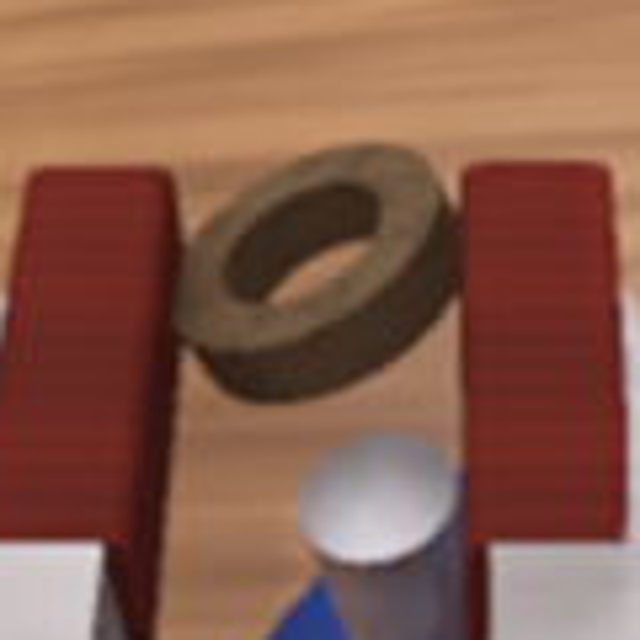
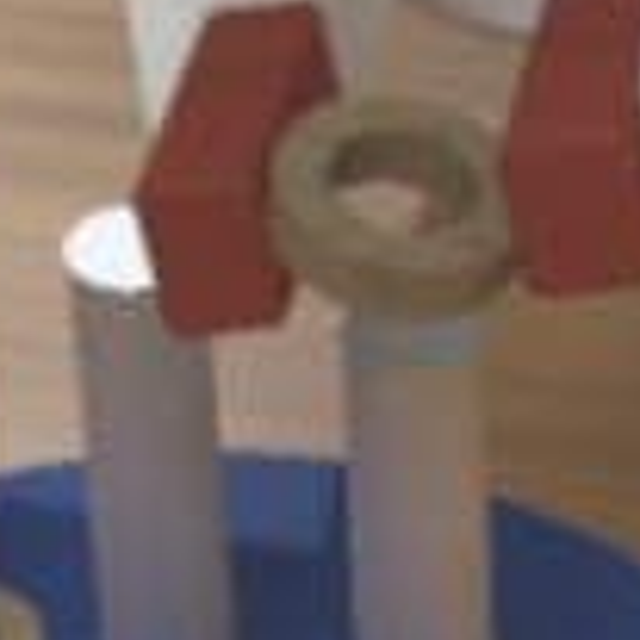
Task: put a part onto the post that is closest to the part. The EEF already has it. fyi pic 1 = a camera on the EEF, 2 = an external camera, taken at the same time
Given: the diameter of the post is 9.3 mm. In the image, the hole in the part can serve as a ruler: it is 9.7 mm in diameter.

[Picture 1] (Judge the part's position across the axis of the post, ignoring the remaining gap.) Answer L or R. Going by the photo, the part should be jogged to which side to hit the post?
L

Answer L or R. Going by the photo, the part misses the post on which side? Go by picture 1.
R

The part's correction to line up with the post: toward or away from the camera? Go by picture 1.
Toward

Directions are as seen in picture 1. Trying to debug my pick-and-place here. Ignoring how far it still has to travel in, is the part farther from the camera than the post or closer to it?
Farther

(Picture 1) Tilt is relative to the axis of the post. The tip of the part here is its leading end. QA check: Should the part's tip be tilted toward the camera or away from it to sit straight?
The tip should be tilted 9° away from the camera.

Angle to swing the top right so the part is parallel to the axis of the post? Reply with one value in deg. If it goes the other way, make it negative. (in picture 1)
10

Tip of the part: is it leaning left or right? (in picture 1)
Right.
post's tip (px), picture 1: [376, 496]
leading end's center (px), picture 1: [336, 300]
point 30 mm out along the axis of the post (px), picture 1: [232, 92]
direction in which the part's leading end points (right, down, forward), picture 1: [0.41, 0.71, 0.58]
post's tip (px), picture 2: [410, 331]
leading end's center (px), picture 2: [392, 235]
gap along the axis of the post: 10.8 mm
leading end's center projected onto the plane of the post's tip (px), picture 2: [398, 377]
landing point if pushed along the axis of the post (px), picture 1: [380, 428]
